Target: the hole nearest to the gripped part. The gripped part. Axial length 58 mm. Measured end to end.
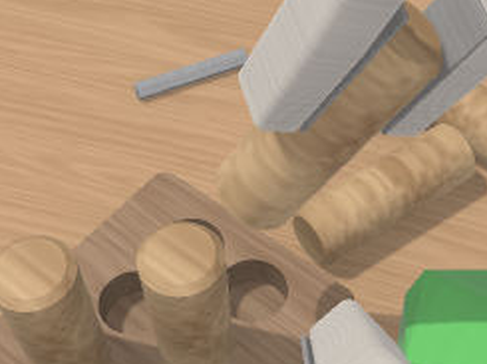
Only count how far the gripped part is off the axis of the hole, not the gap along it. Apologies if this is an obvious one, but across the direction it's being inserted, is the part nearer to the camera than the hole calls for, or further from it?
nearer
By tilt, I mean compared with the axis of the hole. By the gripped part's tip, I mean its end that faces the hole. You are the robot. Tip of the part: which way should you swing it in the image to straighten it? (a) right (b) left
a
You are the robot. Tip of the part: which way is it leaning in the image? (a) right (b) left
b
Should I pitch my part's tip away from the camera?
No.
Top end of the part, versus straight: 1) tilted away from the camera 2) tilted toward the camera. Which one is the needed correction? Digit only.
1
